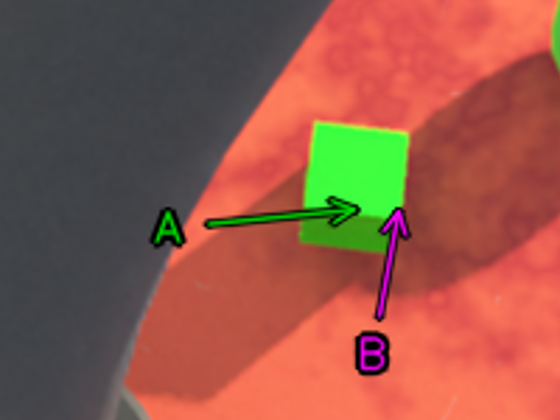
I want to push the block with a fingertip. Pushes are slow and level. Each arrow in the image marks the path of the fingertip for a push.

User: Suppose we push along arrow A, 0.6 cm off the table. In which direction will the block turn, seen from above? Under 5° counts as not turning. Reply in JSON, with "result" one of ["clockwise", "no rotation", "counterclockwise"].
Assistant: {"result": "counterclockwise"}
